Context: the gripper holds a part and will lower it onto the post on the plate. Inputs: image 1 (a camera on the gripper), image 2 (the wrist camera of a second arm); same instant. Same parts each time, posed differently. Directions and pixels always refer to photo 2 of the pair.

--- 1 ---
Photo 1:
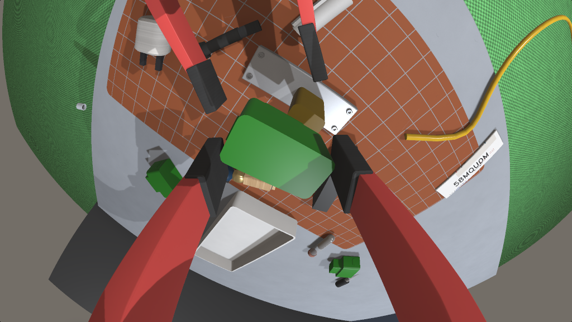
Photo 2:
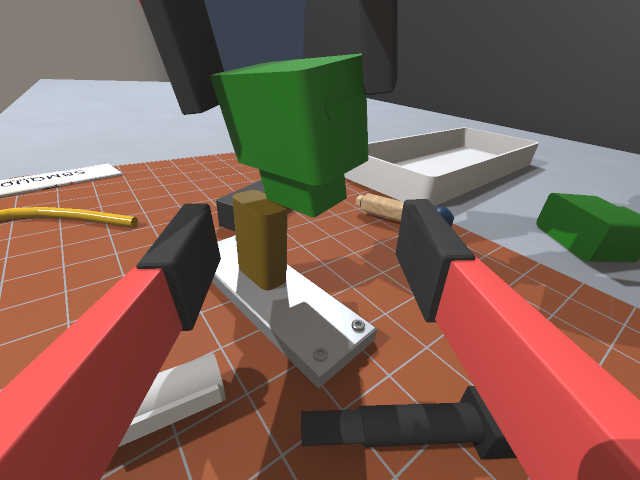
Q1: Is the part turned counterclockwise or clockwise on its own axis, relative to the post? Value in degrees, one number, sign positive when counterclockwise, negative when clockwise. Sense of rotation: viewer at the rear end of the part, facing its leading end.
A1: 0
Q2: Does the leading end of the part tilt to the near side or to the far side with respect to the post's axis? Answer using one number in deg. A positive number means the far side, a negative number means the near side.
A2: 2
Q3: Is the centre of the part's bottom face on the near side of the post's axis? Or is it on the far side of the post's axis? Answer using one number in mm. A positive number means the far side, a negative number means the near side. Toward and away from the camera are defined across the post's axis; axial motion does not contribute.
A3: -3
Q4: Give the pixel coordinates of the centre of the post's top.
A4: (259, 201)
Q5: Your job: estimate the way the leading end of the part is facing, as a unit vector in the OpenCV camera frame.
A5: [0.14, 0.82, 0.56]

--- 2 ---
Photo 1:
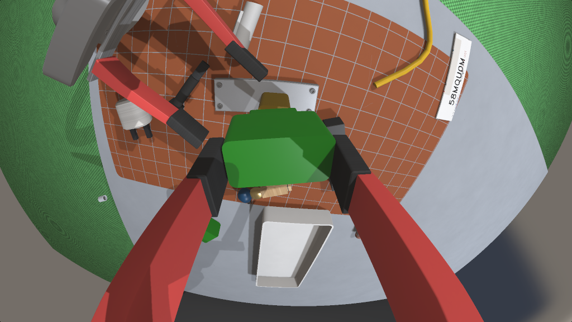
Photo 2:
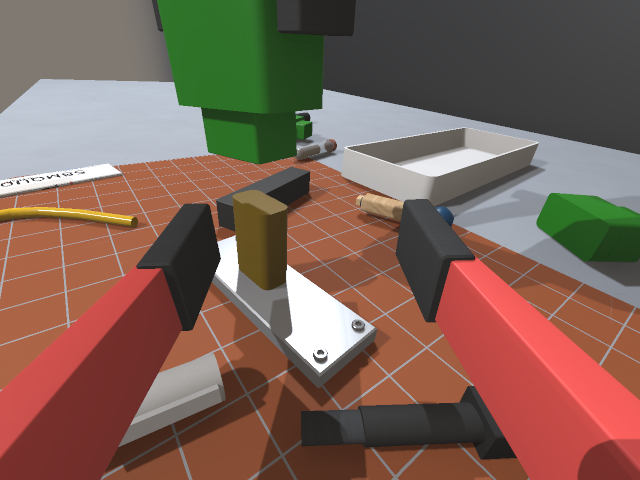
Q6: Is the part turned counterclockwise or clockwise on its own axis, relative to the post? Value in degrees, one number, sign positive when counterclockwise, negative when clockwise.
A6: 6
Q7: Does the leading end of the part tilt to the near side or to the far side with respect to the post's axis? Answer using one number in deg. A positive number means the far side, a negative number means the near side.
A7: -4
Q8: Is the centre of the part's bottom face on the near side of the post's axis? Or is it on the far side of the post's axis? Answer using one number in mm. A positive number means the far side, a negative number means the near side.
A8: -2
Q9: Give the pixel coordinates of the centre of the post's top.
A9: (259, 201)
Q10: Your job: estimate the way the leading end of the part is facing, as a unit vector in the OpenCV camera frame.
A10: [-0.01, 0.89, 0.46]

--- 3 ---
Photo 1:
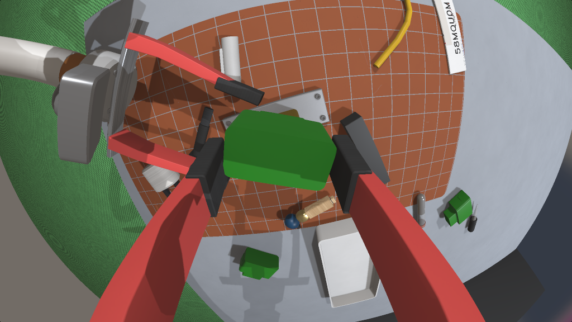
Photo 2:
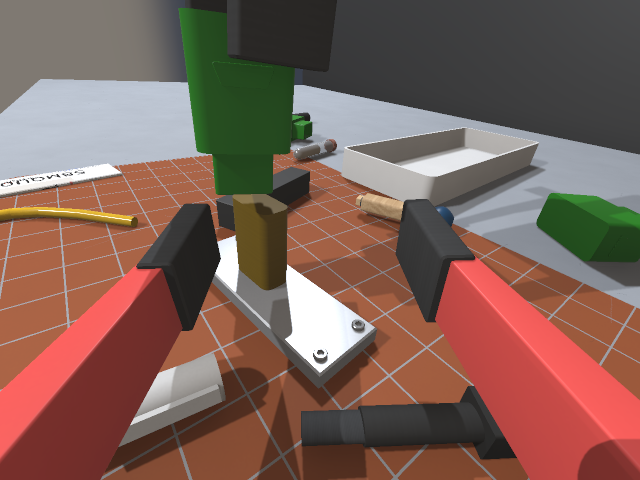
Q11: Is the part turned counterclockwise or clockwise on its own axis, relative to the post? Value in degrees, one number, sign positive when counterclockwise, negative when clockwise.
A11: -28
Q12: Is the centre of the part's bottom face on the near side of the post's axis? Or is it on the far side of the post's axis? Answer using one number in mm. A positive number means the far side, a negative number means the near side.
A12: -6
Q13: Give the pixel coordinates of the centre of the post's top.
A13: (259, 201)
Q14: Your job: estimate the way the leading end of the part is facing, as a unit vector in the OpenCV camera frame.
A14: [-0.09, 0.86, 0.51]
